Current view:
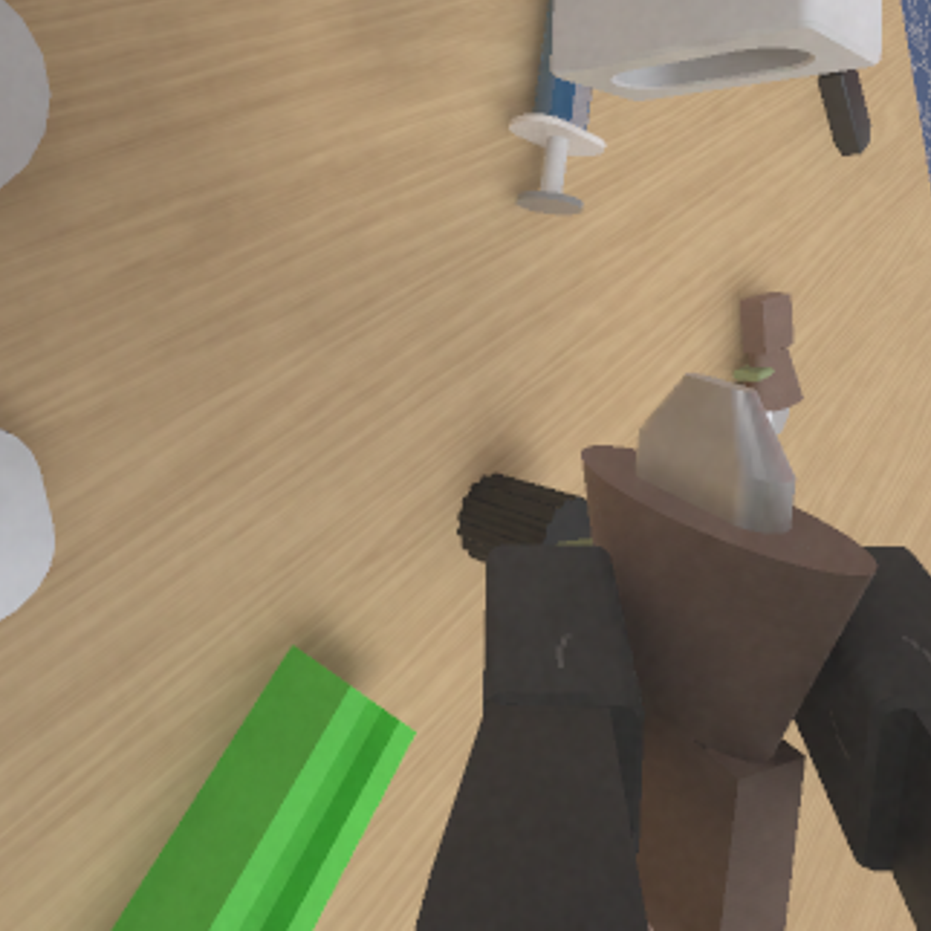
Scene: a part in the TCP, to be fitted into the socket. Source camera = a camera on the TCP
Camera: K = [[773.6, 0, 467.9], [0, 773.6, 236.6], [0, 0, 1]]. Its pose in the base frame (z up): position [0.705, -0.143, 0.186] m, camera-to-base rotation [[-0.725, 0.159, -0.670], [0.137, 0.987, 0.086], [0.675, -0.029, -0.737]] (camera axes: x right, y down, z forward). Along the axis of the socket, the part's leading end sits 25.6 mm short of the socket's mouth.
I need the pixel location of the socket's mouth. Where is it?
[705, 71]
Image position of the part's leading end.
[719, 381]
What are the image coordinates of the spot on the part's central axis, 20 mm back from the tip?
[690, 625]
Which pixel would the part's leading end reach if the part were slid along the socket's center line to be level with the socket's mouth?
[727, 69]
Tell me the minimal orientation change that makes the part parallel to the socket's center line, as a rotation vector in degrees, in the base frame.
[5, -1, 2]
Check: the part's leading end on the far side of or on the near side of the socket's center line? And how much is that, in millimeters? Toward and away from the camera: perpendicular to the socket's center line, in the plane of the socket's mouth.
0 mm
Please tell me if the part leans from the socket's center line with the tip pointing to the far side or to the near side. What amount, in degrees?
Near side, 1 degree
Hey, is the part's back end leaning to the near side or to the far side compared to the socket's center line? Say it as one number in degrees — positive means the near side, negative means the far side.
-1
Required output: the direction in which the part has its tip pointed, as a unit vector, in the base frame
[-0.23, -0.97, 0.11]
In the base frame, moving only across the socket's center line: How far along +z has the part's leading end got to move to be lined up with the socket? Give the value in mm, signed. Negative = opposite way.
-2
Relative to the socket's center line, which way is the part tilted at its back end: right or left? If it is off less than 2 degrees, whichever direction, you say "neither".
Left
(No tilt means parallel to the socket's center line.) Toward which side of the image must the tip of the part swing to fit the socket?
Left
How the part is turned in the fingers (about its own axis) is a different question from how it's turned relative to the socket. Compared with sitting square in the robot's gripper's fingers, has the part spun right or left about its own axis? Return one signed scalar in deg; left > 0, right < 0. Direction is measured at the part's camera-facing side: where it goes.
-31
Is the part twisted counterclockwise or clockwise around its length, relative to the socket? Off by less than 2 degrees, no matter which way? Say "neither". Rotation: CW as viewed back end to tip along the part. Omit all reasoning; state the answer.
Counterclockwise
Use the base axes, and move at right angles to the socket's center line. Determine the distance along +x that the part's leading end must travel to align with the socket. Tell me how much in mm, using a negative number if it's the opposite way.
0
